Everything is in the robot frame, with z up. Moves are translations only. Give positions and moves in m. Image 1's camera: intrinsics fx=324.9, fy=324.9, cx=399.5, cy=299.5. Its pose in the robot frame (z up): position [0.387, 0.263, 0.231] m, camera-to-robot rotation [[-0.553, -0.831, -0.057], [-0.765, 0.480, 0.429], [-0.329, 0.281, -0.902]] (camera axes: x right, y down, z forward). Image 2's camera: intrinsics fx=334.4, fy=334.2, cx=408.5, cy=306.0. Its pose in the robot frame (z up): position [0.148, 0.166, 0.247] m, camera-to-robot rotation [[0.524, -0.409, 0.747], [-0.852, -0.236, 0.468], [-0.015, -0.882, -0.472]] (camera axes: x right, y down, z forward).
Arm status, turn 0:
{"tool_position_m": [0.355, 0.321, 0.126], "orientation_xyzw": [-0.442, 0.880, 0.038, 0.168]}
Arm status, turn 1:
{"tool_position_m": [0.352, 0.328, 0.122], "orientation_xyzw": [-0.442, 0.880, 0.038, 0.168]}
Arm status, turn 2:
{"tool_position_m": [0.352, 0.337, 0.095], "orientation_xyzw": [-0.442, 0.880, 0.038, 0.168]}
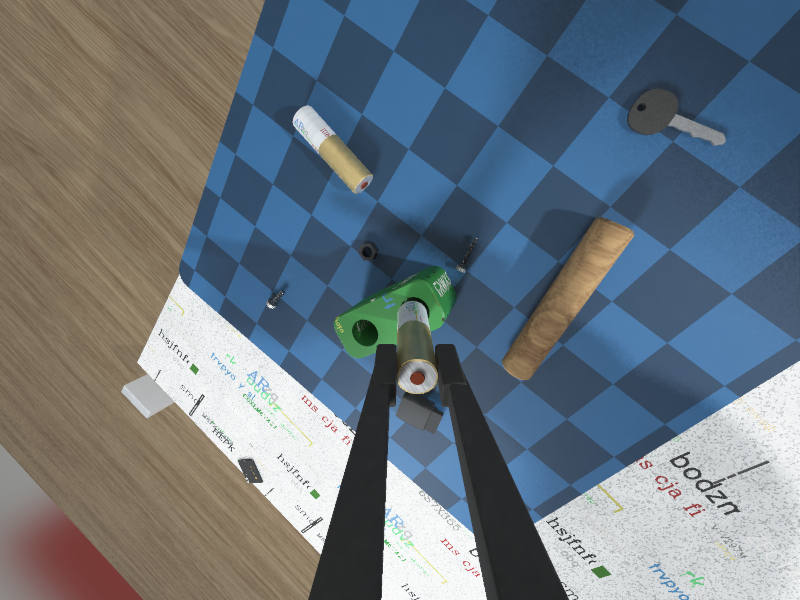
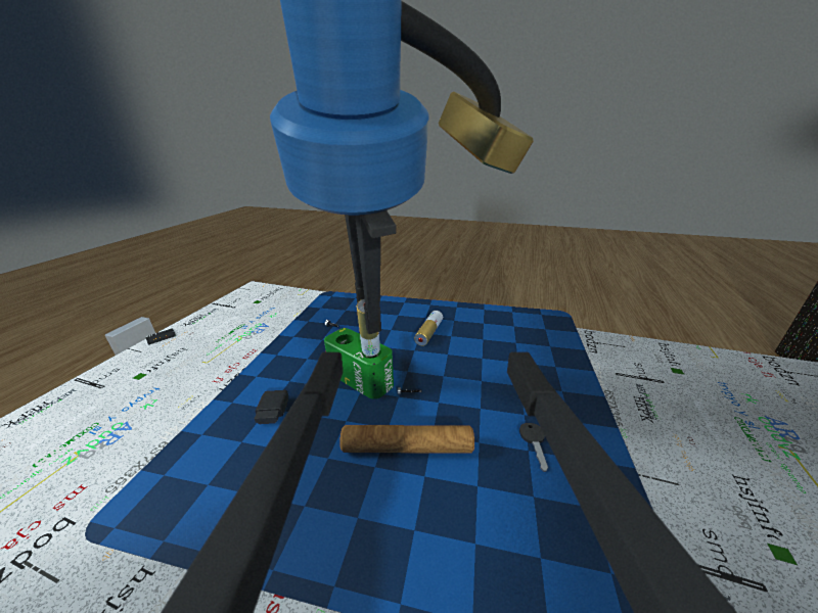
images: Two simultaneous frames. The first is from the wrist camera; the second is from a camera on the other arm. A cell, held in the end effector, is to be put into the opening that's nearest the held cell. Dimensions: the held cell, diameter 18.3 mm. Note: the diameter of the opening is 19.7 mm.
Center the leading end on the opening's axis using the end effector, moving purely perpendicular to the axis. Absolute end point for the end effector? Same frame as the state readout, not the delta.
[0.352, 0.337, 0.095]
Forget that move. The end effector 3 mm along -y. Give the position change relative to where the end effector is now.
[0.000, -0.003, 0.000]
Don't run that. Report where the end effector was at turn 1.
[0.352, 0.328, 0.122]
